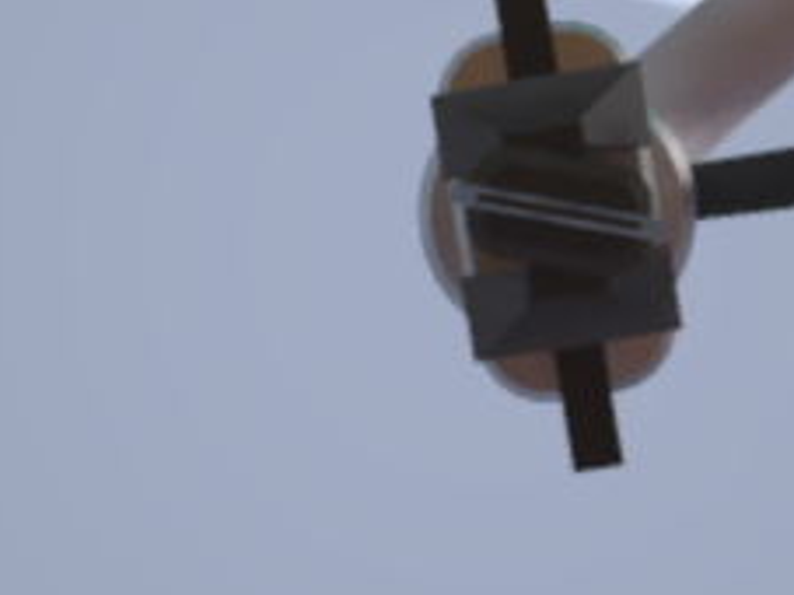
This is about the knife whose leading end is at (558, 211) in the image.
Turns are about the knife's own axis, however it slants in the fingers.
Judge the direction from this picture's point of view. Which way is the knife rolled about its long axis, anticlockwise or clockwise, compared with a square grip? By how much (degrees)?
Clockwise, 19.7°
